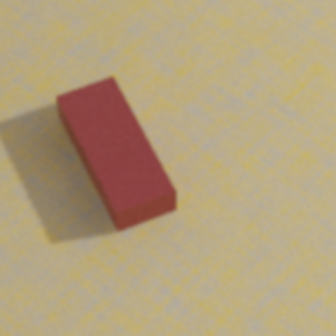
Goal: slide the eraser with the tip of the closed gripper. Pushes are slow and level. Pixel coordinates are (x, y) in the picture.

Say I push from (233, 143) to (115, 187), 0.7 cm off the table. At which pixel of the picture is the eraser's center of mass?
(115, 152)

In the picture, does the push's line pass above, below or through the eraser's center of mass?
Below it

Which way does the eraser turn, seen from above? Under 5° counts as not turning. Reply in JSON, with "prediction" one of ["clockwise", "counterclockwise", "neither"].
{"prediction": "clockwise"}
